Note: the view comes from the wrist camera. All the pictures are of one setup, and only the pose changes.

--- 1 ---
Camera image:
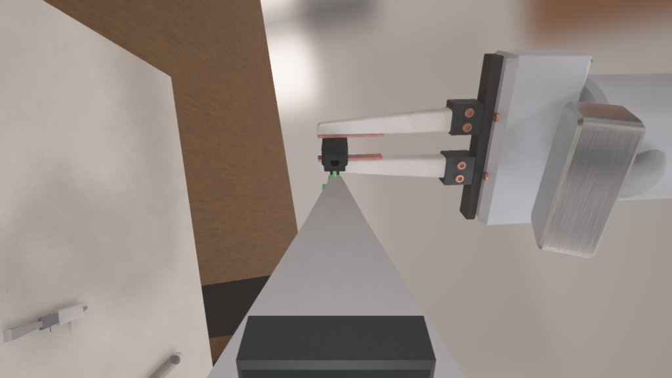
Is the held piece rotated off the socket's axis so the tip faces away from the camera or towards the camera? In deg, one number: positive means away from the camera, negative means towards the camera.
0

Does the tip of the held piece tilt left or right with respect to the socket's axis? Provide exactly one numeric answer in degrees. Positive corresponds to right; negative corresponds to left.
0

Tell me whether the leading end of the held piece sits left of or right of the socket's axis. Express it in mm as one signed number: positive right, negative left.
0.0
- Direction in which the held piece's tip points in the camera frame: [0.00, -0.43, 0.90]
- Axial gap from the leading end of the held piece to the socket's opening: 10.3 mm

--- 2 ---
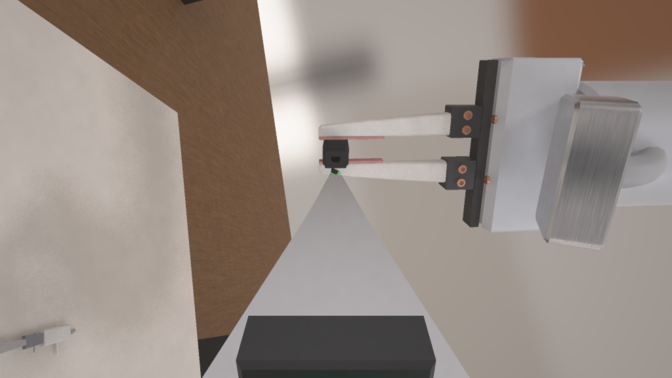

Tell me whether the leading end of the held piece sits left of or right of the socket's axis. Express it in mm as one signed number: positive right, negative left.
-0.4
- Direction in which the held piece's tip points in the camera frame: [0.00, -0.43, 0.90]

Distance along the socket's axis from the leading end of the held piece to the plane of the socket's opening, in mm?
Can't tell exactly from nearly end-on: probably 2 to 22 mm. A look from the side would settle it.

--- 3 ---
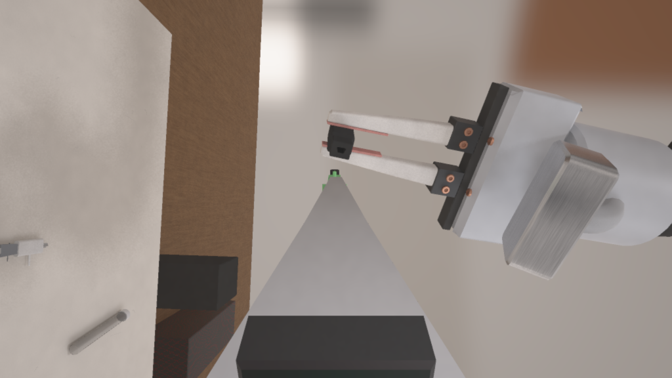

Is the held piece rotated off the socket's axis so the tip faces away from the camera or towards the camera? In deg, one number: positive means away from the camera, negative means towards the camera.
0

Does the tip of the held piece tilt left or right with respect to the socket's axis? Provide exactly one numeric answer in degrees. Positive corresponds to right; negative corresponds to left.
0

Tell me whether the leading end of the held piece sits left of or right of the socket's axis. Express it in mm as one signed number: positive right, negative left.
-3.3
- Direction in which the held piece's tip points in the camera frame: [0.00, -0.43, 0.90]
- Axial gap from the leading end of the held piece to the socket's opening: 23.5 mm
